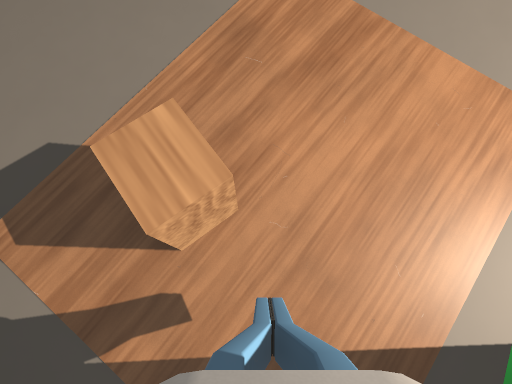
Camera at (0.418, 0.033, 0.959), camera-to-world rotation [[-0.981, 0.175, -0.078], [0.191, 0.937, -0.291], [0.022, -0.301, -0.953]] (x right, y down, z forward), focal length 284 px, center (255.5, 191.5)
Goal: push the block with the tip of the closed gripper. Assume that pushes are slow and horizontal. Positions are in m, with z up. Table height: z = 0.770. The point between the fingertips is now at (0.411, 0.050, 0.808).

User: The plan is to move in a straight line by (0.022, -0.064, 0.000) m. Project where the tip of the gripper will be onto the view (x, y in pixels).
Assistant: (206, 199)

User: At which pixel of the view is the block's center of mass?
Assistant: (178, 184)

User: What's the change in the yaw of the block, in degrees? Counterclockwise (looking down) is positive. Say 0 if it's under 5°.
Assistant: 11

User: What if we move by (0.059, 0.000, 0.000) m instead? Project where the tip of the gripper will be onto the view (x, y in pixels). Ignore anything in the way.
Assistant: (149, 339)

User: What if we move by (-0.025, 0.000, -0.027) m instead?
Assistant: (308, 299)

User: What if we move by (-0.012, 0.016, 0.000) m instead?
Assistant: (299, 342)

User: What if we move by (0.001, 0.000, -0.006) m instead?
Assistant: (266, 312)
